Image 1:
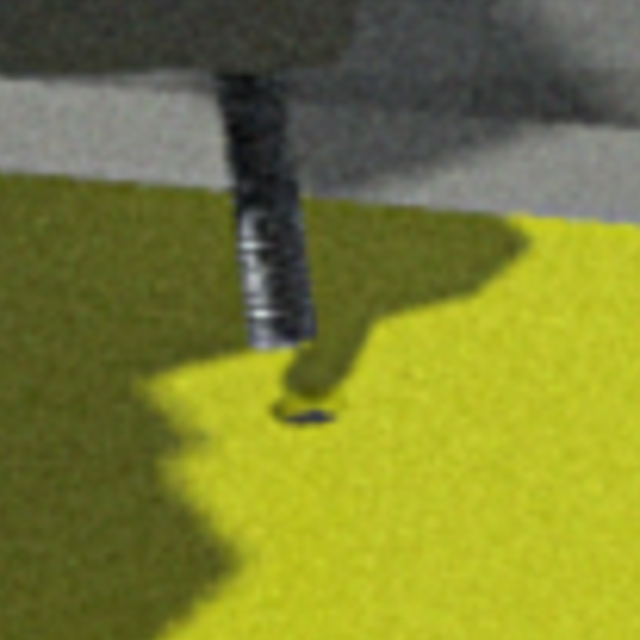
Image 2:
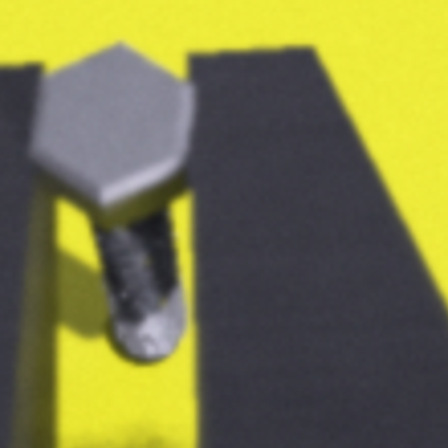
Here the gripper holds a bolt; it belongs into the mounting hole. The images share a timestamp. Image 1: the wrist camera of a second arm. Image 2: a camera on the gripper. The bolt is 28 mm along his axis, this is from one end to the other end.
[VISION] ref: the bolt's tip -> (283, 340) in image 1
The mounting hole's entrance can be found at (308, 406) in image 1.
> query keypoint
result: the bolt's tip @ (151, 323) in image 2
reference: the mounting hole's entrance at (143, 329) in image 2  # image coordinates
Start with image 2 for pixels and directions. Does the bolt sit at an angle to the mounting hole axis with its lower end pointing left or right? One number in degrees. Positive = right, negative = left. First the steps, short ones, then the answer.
Lower end at (151, 323)
20 mm back along its center line: (124, 187)
If it were straight, that would be at (198, 194)
The difference has a component of 71.4 px left
At about 22.84 px/mm, that's 71.4 / 22.84 = 3.1 mm
Its top leans asin(3.1 / 20) = 9° that way, so its lower end points right
Answer: 9

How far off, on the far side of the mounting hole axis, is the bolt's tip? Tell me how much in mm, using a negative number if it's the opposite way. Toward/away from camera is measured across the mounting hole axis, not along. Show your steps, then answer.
Image 2: lower end at (151, 323), mounting hole at (143, 329)
Image 1: lower end at (283, 340), mounting hole at (308, 406)
Let g be the gap along the axis, d the offset away from image 2's camera, and s the offset to the right in image 2
s ≈ 0.3 mm
In image 2 it looks 0.4 mm out along the axis: 0.3 g + 0.96 d = 0.4
In image 1 it looks 3.8 mm out along the axis: 0.85 g - 0.04 d - 0.52 s = 3.8
Solving: g = 4.6 mm, d = -1.0 mm
Answer: -1.0
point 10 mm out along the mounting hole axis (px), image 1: (292, 251)
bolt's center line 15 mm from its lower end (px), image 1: (249, 80)
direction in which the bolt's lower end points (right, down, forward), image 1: [0.10, 0.90, 0.43]
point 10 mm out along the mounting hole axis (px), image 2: (162, 274)
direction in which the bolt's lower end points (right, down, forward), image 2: [0.08, 0.41, 0.91]
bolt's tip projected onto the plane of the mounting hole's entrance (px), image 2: (142, 346)
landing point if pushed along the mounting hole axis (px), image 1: (291, 410)

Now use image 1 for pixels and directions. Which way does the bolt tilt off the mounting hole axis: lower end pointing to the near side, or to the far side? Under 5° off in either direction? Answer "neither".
near side
